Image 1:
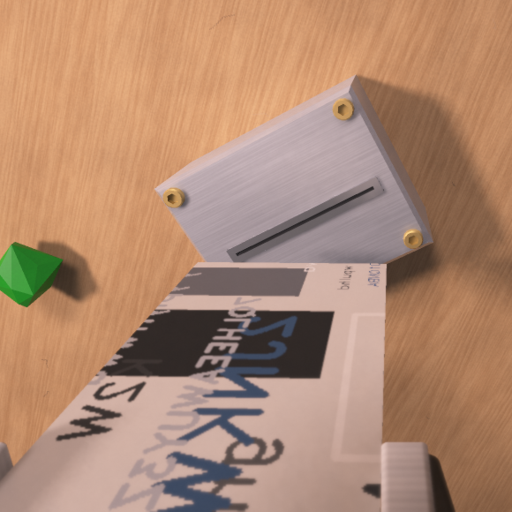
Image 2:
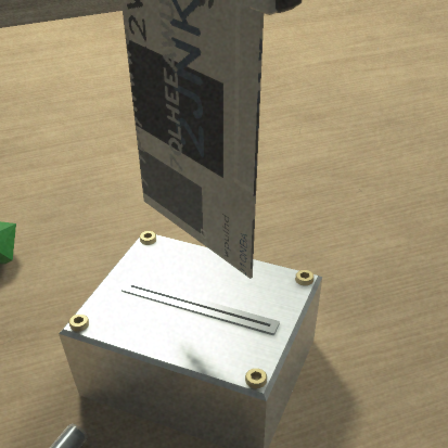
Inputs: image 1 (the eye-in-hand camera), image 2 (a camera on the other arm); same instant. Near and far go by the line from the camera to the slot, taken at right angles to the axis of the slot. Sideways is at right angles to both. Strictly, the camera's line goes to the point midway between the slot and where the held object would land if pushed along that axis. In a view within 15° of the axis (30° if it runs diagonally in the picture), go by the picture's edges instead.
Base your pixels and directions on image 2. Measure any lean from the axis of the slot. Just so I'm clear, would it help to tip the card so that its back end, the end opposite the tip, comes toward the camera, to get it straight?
Yes
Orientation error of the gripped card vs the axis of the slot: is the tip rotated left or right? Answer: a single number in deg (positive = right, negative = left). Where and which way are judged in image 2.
-1
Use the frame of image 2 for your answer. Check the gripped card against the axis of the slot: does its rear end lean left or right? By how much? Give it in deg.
1 deg right
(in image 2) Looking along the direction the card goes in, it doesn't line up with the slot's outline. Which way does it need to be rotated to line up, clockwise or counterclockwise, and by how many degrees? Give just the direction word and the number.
counterclockwise 27
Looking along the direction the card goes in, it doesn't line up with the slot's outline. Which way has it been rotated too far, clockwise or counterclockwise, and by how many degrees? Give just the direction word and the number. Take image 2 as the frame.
clockwise 27
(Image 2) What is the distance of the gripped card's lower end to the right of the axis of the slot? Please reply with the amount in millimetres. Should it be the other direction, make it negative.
0.3
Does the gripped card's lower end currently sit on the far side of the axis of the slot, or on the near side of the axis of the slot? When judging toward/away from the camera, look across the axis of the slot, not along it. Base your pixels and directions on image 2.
near side
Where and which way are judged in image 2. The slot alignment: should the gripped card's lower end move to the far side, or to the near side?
far side
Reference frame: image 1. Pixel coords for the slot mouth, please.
(303, 222)
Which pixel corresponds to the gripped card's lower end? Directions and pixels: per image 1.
(292, 264)
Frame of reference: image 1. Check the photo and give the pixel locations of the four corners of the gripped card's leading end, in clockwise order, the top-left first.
(202, 261), (381, 263), (381, 266), (203, 264)
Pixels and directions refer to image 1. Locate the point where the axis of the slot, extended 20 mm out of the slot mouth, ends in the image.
(293, 246)
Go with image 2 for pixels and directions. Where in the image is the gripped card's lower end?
(193, 236)
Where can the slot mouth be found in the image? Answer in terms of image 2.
(197, 304)
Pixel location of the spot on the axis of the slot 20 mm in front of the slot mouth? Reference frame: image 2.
(194, 261)
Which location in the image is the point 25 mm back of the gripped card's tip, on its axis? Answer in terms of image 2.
(190, 163)
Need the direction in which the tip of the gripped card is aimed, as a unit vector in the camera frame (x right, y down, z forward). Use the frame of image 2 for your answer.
[0.01, 0.72, 0.69]
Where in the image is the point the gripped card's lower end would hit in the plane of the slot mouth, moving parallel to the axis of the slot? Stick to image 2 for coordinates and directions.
(198, 307)
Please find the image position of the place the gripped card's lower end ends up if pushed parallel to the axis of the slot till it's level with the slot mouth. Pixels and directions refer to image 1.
(307, 223)
